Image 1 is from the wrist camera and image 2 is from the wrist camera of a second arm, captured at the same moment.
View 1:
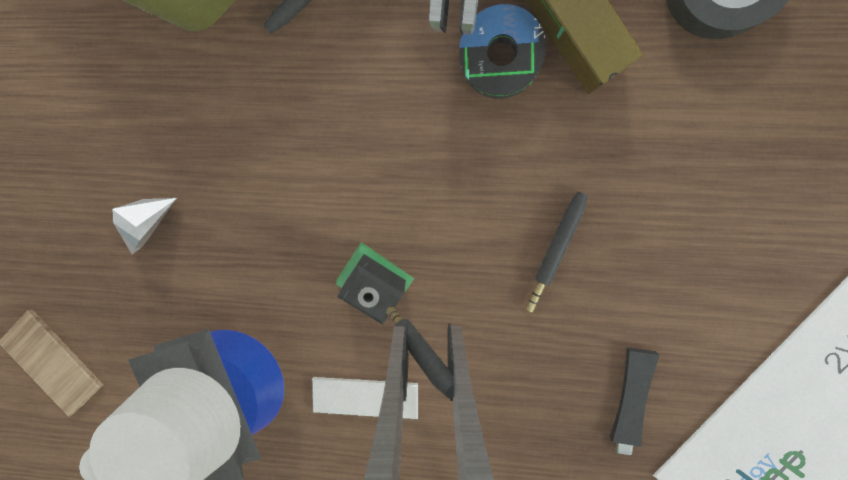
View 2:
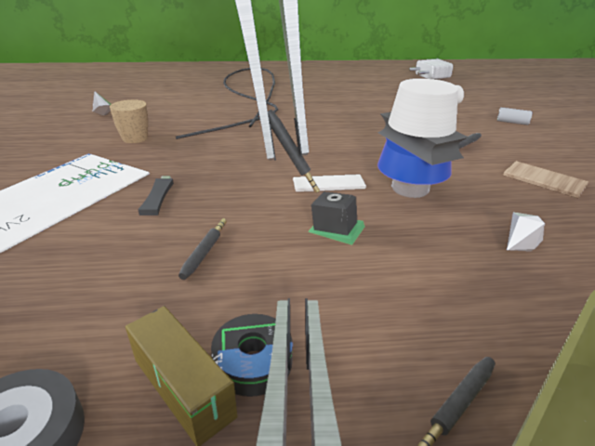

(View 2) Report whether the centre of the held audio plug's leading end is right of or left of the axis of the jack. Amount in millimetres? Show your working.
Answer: Tip at [317, 191], jack at [334, 197]
Gap along the axis ≈ 3.4 mm
Pushed straight in, it lands at [318, 196]
Its miss has a component of 16.0 px left
Scale that way ≈ 1.7 px/mm
Offset = 16.0 / 1.7 = 9.4 mm
=> 9.4 mm left
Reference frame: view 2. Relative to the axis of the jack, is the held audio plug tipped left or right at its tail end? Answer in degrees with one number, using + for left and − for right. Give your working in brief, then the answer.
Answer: Tip at [317, 191]
50 mm back along its center line: [272, 118]
If it were straight, that would be at [309, 106]
The difference has a component of 38.7 px left
At about 1.86 px/mm, that's 38.7 / 1.86 = 20.8 mm
Its tail end leans asin(20.8 / 50) = 25° that way, so its tip points right
=> 25
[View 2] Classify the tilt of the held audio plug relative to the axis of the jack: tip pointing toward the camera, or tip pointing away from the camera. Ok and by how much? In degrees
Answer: 3° toward
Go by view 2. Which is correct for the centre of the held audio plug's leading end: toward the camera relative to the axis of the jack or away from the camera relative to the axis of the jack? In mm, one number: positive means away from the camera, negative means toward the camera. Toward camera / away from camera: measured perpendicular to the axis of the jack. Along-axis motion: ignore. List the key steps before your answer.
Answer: View 2: tip at [317, 191], jack at [334, 197]
View 1: tip at [390, 310], jack at [368, 297]
Let g be the gap along the axis, d the offset away from view 2's camera, and s the offset to the right in view 2
s ≈ -9.4 mm
In view 2 it looks 4.3 mm out along the axis: 0.89 g + 0.45 d + 0.01 s = 4.3
In view 1 it looks 2.1 mm out along the axis: 0.37 g + 0.91 d + 0.2 s = 2.1
Solving: g = 3.4 mm, d = 3.0 mm
=> 3.0
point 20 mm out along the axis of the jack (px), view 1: [361, 317]
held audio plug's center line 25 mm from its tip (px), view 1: [414, 342]
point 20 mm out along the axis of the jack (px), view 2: [331, 165]
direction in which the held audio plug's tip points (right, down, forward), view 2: [0.52, 0.77, 0.37]
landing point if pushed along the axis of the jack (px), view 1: [390, 307]
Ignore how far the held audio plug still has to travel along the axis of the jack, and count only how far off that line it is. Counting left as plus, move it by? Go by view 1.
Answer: 9.7 mm
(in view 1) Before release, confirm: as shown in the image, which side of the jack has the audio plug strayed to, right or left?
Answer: Right
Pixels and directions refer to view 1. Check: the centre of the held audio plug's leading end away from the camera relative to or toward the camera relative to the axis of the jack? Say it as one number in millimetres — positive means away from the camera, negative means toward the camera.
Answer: 1.6
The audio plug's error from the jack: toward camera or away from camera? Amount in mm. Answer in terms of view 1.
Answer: Away from camera, 1.6 mm.
